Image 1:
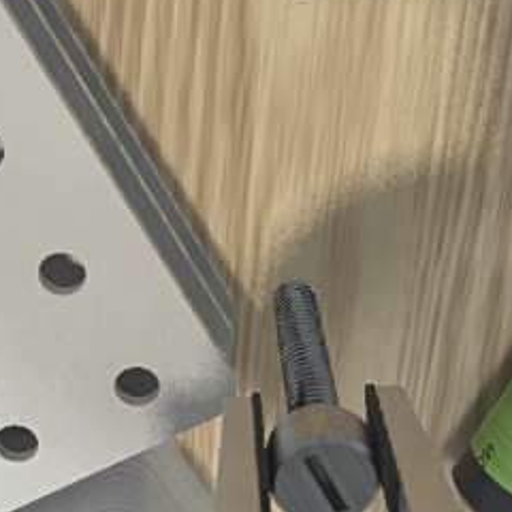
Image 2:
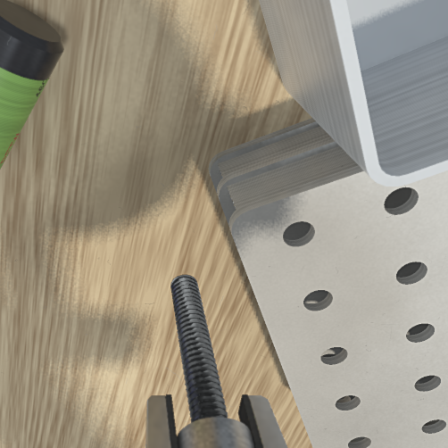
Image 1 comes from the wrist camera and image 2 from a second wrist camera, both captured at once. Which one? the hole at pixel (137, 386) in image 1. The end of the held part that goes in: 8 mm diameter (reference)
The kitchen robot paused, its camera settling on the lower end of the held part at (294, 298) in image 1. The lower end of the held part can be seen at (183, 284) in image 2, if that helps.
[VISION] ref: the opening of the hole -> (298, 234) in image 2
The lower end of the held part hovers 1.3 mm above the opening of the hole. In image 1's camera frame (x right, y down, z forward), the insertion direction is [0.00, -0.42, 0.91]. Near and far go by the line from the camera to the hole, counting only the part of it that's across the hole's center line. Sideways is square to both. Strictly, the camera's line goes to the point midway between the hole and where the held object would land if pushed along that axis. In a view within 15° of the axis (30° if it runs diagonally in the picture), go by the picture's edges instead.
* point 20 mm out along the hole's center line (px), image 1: (131, 450)
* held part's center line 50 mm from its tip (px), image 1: (323, 469)
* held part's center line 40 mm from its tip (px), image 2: (208, 414)
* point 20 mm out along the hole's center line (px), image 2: (328, 285)
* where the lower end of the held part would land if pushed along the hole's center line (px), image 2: (183, 280)
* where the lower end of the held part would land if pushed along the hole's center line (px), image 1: (294, 295)

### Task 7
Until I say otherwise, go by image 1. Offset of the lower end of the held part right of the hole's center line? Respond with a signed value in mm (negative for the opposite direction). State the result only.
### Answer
29

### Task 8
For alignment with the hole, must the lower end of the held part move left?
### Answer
yes

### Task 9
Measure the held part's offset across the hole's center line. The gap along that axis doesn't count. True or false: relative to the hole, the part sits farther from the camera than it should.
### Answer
False

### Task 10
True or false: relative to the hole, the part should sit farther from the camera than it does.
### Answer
True
